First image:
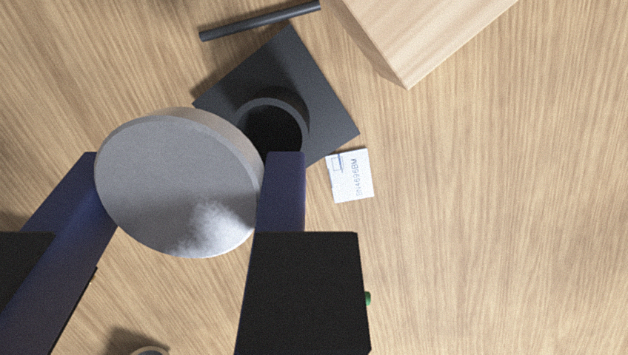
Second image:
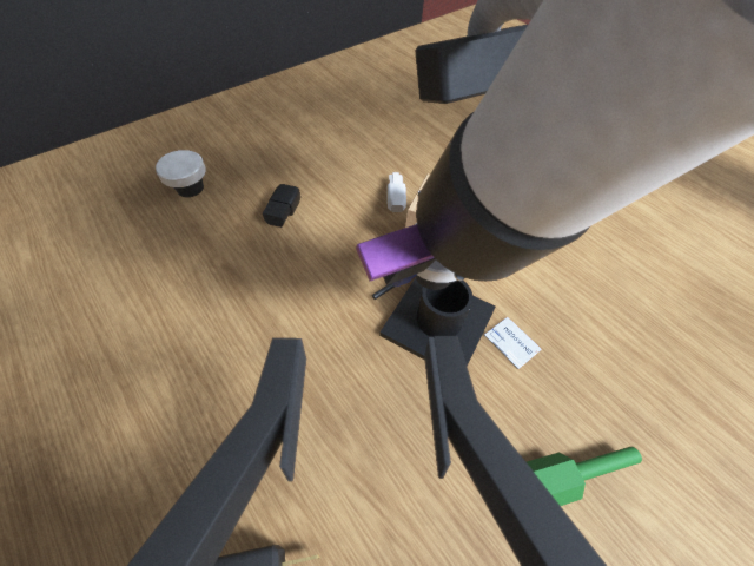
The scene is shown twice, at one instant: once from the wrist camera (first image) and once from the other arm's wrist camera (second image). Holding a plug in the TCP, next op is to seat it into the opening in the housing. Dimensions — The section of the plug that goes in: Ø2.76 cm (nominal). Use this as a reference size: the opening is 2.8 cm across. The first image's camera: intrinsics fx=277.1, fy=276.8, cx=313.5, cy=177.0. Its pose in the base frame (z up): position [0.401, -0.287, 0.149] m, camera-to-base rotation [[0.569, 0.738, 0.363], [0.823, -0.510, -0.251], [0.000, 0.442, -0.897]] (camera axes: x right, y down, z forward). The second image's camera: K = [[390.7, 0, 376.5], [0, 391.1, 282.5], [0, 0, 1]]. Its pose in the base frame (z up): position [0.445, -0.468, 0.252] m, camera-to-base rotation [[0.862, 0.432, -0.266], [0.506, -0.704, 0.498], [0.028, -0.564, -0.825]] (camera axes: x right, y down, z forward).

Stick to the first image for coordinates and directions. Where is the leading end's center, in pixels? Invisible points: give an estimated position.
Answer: (216, 154)

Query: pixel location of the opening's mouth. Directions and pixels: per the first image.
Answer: (268, 138)

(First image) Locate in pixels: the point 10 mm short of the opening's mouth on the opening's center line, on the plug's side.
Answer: (265, 146)

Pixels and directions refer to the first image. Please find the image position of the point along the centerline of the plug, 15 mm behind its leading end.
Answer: (198, 174)

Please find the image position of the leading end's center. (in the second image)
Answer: (433, 273)

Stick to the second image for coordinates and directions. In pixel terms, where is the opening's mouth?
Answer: (447, 294)

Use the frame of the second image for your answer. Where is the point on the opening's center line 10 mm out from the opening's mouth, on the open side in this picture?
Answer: (450, 285)

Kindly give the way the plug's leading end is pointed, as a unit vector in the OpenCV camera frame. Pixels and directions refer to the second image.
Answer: [-0.03, 0.56, 0.83]

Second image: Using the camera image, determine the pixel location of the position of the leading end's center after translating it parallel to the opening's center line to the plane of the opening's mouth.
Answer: (427, 297)

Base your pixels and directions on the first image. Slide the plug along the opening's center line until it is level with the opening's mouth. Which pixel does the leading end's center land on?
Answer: (236, 130)

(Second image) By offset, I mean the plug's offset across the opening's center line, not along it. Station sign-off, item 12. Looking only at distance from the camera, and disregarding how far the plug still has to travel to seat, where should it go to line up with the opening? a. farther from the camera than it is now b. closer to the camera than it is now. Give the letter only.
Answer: a

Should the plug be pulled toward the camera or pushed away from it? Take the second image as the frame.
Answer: pushed

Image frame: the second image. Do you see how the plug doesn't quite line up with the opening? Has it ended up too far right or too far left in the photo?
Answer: It's ended up too far left.
